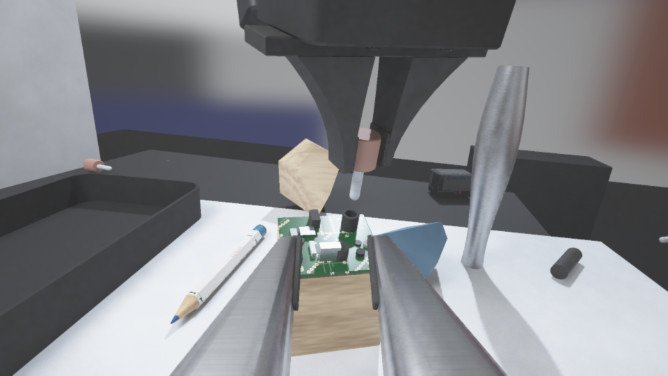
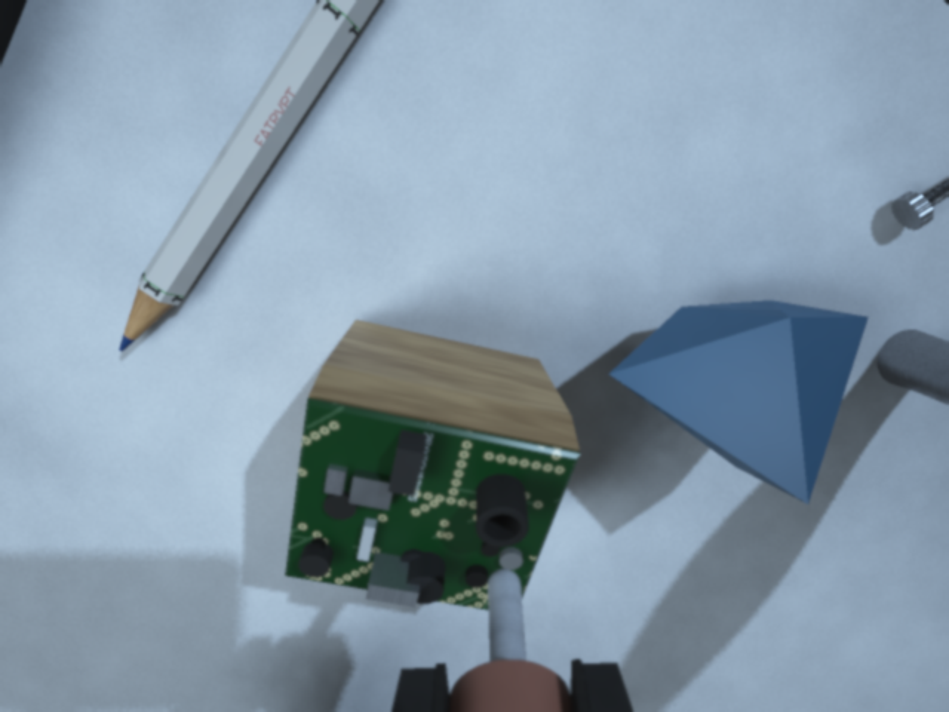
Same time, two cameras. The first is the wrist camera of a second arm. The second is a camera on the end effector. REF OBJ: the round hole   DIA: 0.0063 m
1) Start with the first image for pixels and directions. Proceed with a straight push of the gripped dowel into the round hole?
Yes. It's lined up and straight, so push it straight in.
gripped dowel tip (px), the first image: (353, 199)
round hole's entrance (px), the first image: (351, 213)
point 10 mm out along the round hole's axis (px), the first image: (353, 198)
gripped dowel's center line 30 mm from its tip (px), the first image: (362, 147)
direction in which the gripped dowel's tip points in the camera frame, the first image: [-0.11, 0.85, 0.52]
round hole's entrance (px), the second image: (502, 529)
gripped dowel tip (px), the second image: (503, 573)
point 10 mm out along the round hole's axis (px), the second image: (504, 573)
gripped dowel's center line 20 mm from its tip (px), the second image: (509, 691)
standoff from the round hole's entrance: 9.5 mm
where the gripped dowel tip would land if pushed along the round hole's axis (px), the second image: (501, 531)
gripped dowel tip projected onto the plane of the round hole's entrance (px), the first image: (351, 214)
